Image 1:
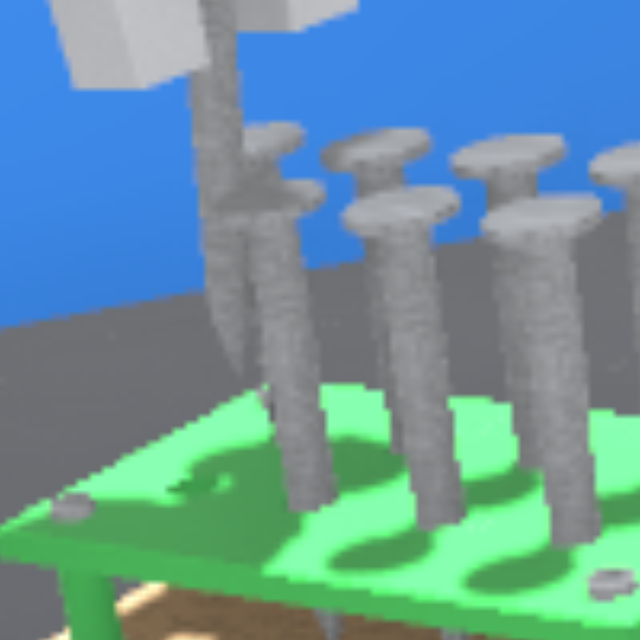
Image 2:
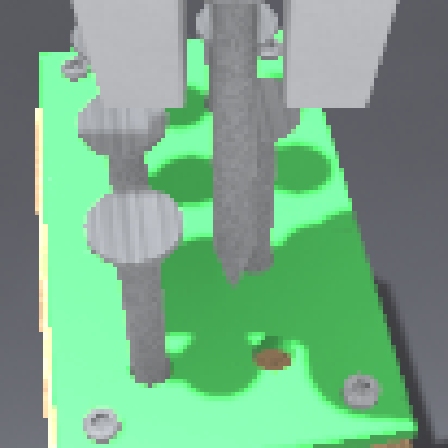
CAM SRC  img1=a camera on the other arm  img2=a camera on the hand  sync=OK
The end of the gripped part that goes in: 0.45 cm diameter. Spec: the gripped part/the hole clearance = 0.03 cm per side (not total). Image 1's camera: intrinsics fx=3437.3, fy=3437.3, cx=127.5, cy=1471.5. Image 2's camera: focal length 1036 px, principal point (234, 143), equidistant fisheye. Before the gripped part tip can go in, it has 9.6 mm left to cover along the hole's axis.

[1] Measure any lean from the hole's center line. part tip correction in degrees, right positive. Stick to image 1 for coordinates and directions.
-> 4.0

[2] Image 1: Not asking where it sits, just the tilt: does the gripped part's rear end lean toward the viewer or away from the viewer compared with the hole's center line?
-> Toward
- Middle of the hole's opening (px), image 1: (193, 486)
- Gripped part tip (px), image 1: (238, 371)
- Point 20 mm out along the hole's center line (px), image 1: (157, 270)
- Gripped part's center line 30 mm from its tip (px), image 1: (209, 35)
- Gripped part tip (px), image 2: (233, 285)
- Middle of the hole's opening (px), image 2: (273, 353)
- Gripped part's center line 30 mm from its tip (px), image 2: (234, 69)
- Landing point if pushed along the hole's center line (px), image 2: (233, 331)
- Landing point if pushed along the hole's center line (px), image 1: (254, 473)

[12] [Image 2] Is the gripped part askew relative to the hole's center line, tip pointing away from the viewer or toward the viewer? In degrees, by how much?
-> Toward, 6.8°

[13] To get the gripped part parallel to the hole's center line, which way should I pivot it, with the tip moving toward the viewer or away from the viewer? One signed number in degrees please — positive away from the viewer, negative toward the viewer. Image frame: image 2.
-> 6.8

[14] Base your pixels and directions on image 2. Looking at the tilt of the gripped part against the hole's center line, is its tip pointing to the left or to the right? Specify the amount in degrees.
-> Right, 0.1°
